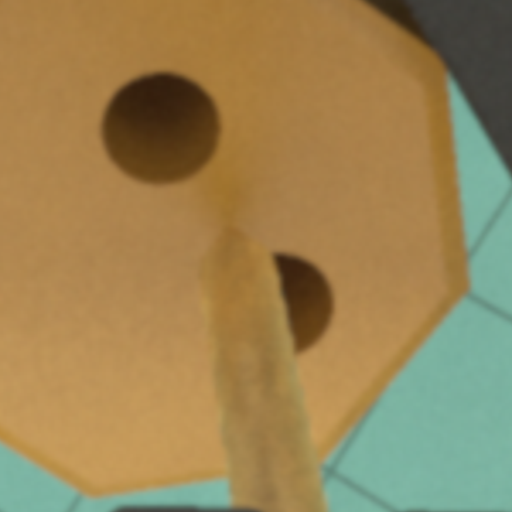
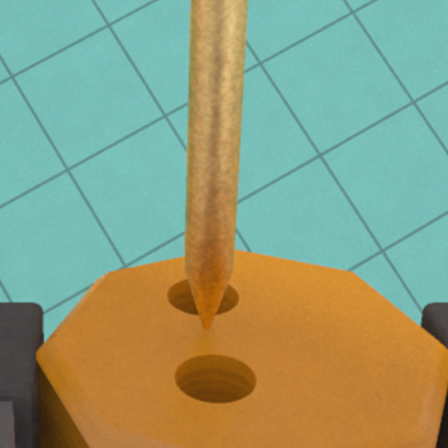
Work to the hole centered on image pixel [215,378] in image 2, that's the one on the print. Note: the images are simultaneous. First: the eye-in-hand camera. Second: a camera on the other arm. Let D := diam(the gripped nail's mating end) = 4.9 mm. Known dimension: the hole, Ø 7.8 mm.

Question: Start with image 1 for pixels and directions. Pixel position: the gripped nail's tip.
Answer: (229, 231)
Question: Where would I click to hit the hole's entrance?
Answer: (161, 129)
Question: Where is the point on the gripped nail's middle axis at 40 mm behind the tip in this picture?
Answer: (278, 504)
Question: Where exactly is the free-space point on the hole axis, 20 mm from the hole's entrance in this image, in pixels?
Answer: (174, 249)
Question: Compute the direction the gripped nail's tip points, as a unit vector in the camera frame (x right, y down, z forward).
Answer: [-0.01, -0.41, 0.91]
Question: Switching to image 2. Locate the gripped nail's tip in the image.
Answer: (206, 327)
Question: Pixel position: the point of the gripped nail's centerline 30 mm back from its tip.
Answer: (217, 46)
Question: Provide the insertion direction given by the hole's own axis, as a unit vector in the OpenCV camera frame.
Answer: [0.00, 0.87, 0.49]
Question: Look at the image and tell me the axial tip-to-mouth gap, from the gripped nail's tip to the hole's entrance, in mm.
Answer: 0.2 mm
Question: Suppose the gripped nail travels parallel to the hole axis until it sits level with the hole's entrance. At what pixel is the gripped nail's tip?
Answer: (206, 329)
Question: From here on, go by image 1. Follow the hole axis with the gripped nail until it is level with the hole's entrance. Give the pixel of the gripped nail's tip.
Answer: (229, 230)
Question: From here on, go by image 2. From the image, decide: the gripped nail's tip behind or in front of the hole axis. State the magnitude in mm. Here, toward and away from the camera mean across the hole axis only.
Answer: Behind, 8.4 mm
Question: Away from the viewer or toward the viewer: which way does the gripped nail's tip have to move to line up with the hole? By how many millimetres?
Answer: Toward, 8.4 mm
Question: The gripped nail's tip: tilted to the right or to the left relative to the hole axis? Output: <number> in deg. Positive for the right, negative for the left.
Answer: 0.7
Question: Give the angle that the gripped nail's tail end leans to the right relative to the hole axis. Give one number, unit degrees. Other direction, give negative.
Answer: -0.7
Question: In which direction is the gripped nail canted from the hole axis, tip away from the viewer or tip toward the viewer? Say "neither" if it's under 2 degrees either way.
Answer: neither
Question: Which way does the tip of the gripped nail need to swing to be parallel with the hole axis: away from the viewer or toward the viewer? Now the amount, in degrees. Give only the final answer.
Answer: Toward, 1.6 degrees
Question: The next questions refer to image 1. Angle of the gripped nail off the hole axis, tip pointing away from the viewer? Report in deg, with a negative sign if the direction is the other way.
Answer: 1.7
